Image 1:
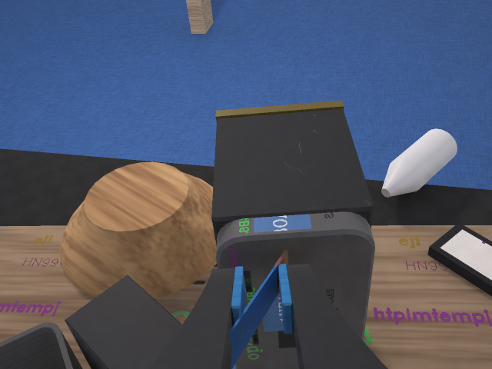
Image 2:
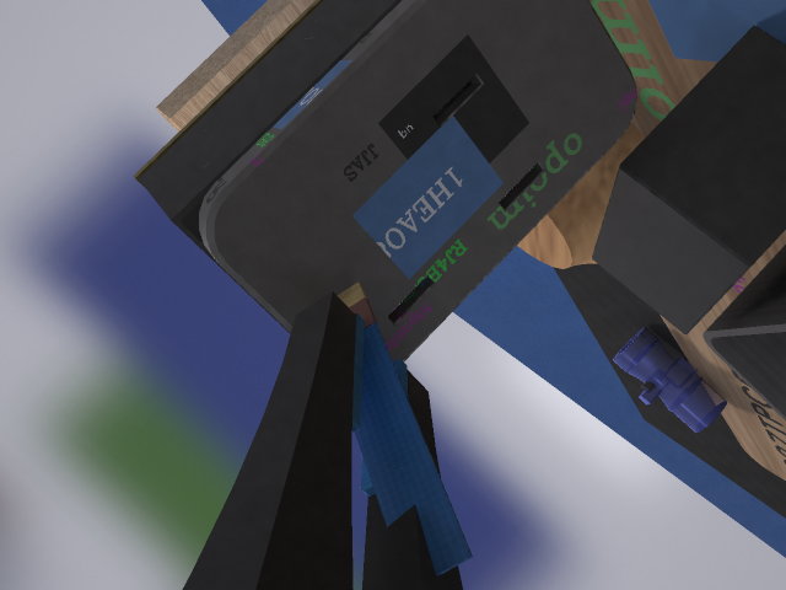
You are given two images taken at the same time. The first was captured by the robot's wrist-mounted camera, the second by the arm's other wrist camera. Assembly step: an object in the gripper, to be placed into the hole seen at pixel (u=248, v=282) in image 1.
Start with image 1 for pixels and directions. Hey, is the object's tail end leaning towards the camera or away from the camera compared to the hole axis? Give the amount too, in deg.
towards, 21°
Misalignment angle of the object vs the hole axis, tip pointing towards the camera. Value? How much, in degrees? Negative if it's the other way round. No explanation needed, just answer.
-21
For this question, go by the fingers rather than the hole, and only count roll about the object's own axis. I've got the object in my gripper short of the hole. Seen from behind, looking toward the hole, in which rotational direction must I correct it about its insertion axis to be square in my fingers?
Counter-clockwise
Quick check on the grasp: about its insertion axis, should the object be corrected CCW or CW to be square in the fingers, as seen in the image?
CCW
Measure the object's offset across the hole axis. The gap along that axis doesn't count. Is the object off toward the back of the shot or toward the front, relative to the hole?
Toward the front
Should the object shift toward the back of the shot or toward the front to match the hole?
Toward the back
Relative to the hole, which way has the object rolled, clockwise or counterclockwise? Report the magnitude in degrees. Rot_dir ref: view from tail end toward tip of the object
clockwise, 1°
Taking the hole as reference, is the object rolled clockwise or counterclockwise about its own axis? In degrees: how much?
clockwise, 1°
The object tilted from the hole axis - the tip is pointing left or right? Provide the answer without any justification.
right
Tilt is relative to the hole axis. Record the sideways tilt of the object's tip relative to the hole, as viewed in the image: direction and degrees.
Right, 21°
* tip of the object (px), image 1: (286, 264)
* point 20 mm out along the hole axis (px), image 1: (249, 335)
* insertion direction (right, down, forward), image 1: [-0.01, -0.65, 0.76]
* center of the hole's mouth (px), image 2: (411, 299)
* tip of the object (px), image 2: (337, 298)
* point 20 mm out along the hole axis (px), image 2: (459, 330)
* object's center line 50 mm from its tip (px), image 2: (430, 545)
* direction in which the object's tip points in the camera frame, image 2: [-0.31, -0.71, 0.64]
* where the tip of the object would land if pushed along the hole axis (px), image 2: (332, 294)
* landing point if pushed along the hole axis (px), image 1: (285, 259)
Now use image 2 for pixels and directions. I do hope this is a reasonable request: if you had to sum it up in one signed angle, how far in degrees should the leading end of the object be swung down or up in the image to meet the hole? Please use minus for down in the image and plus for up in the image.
-30°
